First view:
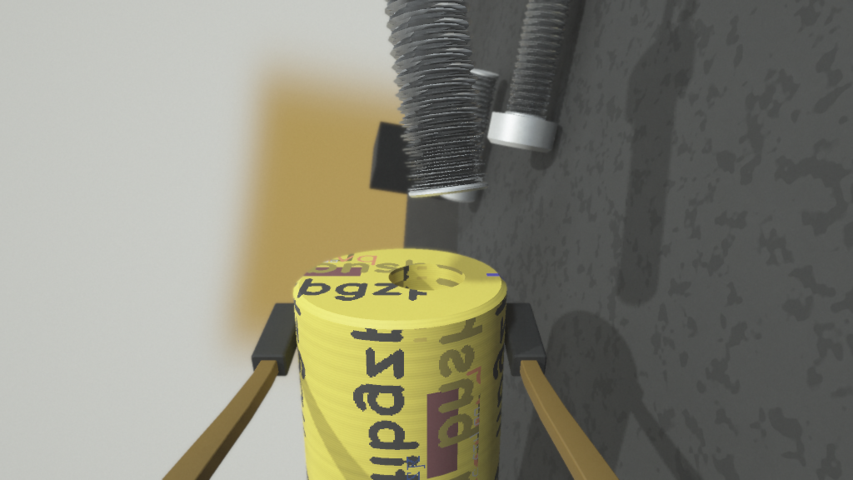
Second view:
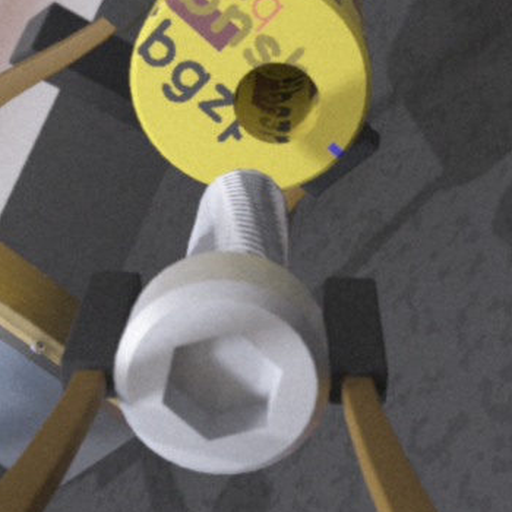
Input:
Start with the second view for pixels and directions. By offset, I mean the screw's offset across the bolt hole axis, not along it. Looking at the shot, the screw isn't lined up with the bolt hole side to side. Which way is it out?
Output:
Left
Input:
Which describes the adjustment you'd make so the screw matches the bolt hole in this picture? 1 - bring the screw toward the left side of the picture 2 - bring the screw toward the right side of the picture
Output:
2
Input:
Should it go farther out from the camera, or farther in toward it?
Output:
Farther in toward the camera, 15 mm.
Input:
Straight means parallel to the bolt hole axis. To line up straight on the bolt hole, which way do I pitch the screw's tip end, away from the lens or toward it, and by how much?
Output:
Toward the lens, 12°
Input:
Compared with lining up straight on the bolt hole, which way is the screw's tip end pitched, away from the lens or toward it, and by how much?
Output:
Away from the lens, 12°
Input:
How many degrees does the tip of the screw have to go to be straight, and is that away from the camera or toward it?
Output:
12°, toward the camera
